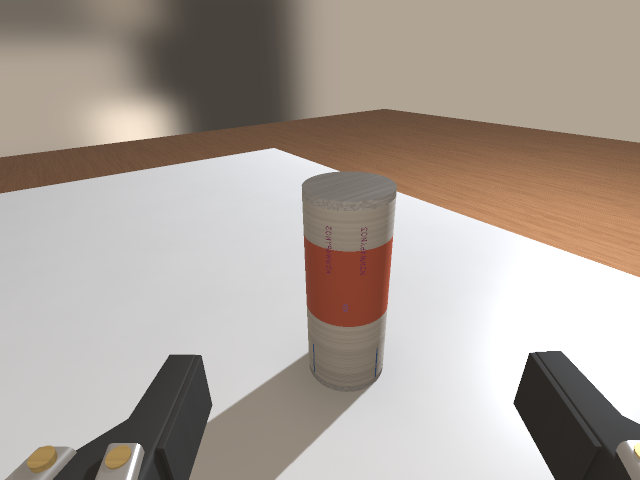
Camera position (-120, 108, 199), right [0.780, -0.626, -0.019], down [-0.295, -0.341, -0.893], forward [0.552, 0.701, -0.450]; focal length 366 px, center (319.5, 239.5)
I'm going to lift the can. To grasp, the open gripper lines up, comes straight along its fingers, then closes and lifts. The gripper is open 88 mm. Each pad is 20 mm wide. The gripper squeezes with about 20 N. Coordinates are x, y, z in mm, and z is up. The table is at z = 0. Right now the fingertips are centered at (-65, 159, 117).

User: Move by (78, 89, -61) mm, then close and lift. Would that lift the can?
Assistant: Yes.

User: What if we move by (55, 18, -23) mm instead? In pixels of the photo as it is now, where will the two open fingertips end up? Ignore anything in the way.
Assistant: (319, 327) and (525, 325)

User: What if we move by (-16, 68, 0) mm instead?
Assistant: (96, 294) and (321, 292)

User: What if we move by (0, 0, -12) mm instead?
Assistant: (213, 408) and (511, 406)

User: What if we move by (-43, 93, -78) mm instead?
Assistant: (73, 423) and (251, 422)

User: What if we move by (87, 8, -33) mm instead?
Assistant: (387, 326) and (576, 325)

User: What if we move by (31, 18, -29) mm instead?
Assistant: (274, 365) and (495, 363)

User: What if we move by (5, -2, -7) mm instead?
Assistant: (229, 393) and (527, 390)
